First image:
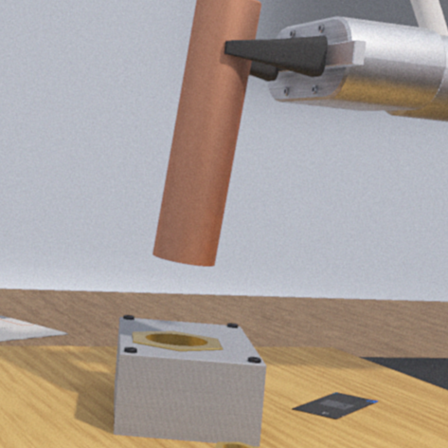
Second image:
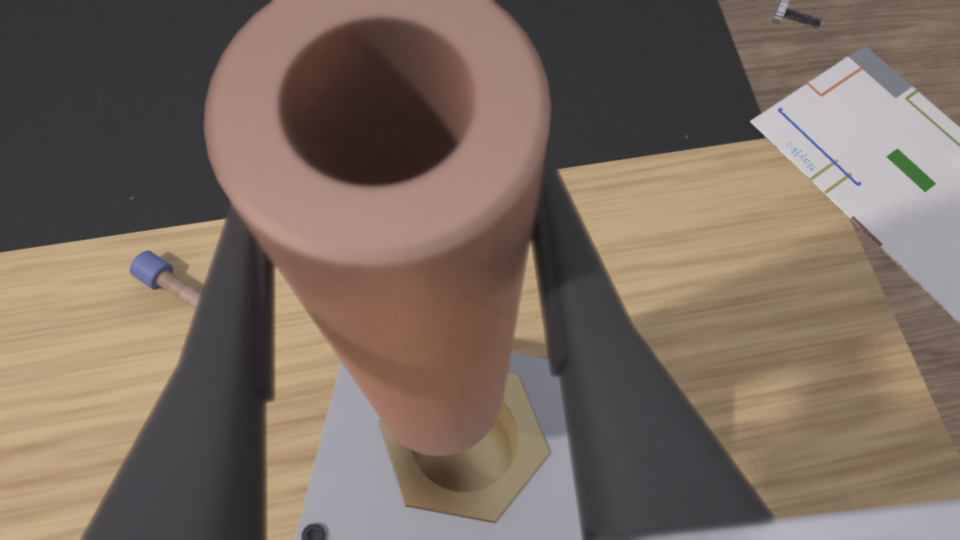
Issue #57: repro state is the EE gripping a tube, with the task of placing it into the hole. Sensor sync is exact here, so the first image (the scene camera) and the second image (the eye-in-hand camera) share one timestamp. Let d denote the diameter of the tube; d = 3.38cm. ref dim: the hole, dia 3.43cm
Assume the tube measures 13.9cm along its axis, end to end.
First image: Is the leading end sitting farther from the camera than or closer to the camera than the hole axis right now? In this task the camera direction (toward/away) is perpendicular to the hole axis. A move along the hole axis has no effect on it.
Closer
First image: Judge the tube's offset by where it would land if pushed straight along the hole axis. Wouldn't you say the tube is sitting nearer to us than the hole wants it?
Yes
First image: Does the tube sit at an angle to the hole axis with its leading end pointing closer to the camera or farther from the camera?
Farther
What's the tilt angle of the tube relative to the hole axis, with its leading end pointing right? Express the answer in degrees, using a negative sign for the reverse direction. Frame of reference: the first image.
-5
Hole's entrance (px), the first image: [176, 339]
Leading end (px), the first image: [183, 259]
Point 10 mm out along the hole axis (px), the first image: [178, 321]
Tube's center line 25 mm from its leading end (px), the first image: [191, 213]
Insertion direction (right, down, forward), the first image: [-0.07, 1.00, 0.06]
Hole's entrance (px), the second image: [464, 436]
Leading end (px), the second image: [440, 390]
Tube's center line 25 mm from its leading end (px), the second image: [435, 369]
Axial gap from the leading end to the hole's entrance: 44.7 mm
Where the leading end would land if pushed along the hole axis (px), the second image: [439, 431]
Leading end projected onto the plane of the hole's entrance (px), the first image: [176, 342]
